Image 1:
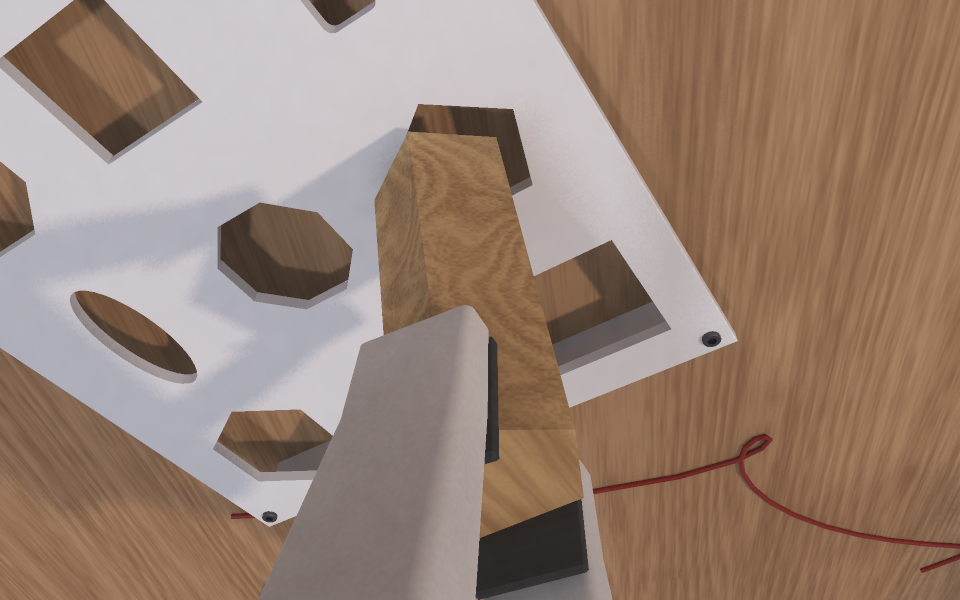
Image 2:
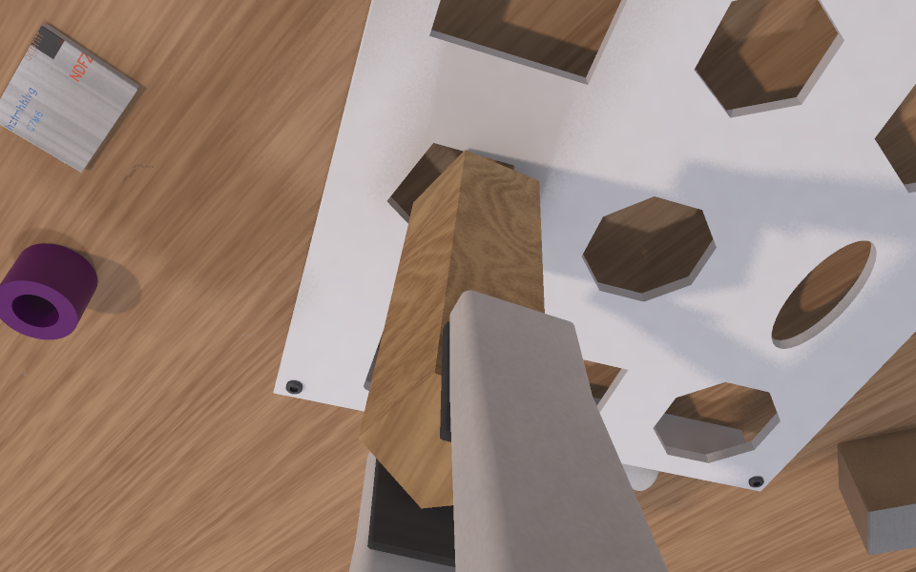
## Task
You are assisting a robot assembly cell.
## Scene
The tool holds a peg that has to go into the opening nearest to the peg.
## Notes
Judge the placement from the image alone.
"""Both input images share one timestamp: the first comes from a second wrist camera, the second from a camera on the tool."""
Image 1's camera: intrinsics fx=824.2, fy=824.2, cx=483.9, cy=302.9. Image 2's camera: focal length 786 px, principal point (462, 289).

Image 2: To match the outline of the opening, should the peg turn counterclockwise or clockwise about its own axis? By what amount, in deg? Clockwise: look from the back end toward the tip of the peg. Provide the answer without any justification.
counterclockwise, 5°
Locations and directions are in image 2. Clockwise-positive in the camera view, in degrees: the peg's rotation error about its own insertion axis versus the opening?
5°
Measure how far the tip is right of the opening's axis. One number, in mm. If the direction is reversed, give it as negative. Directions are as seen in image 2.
6
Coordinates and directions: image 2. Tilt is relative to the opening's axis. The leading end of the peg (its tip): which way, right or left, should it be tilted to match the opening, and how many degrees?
Left, 4°
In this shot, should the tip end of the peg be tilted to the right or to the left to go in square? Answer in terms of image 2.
It should be tilted to the left.
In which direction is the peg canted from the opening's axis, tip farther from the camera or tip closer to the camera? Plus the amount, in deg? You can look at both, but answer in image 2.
farther, 6°
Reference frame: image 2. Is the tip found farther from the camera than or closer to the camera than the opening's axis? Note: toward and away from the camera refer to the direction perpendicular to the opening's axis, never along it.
farther
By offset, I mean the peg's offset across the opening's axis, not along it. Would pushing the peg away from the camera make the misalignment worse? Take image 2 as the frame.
Yes
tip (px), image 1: (445, 184)
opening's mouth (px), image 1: (462, 161)
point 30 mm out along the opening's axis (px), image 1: (461, 248)
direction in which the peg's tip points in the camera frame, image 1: [-0.14, -0.69, 0.71]
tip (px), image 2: (479, 210)
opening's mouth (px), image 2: (456, 200)
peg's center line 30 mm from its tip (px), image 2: (473, 280)
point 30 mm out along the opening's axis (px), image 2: (456, 281)
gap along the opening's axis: 3 mm
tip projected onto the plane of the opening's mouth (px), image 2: (479, 202)
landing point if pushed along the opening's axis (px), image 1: (445, 176)
